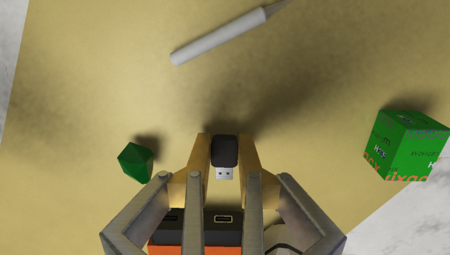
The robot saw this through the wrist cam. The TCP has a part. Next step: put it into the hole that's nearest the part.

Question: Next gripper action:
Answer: It's lined up and straight, so slide it straight in.

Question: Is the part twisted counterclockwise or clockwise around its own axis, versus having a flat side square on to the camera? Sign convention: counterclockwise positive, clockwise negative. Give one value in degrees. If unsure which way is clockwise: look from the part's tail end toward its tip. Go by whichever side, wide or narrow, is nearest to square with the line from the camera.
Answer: 0

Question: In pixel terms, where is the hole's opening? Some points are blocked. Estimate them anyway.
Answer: (223, 219)

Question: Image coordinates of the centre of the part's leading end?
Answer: (223, 177)

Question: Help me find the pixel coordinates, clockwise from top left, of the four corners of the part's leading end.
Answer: (215, 175), (232, 176), (232, 180), (215, 179)

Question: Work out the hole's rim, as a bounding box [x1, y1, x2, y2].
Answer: [215, 216, 231, 221]

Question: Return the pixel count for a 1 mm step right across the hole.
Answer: 1.3

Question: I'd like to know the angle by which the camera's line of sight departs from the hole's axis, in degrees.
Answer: 42 degrees

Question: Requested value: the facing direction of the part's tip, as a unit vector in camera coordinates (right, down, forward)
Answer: [-0.02, 0.89, 0.46]

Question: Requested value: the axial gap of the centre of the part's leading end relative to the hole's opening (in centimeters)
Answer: 4.05 cm

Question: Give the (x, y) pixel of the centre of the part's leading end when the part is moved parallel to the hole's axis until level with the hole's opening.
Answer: (223, 218)

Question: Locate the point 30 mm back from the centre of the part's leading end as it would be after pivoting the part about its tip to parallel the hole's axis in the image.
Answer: (224, 141)
